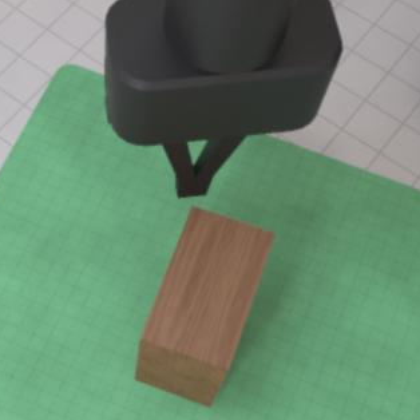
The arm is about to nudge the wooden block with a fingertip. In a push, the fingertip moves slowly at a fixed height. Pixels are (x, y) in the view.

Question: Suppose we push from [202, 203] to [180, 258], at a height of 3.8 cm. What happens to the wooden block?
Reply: It slides, and turns counterclockwise by about 10° (seen from above).
